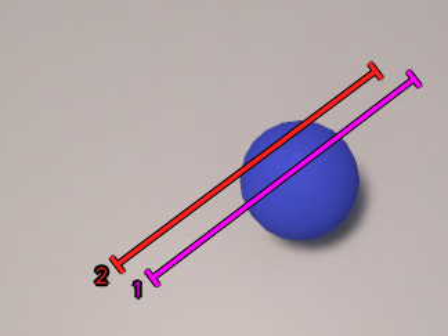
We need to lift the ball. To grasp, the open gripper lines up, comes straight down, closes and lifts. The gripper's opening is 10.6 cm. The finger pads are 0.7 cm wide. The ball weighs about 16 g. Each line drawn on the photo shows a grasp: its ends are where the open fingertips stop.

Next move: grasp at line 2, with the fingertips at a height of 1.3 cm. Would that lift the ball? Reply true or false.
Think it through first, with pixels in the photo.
Open fingertips: (117, 264) and (375, 71)
Way in: clear.
The fingers overlap it by 1.9 cm from their tips.
They meet a corner or a slope.
That's too steep for friction to hold.
Answer: false
